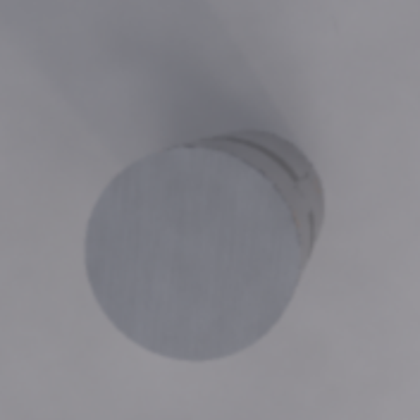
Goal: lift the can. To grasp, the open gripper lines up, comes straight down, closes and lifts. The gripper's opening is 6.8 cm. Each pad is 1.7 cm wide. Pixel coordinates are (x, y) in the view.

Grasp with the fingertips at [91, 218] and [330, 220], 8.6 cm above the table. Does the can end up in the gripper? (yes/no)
yes
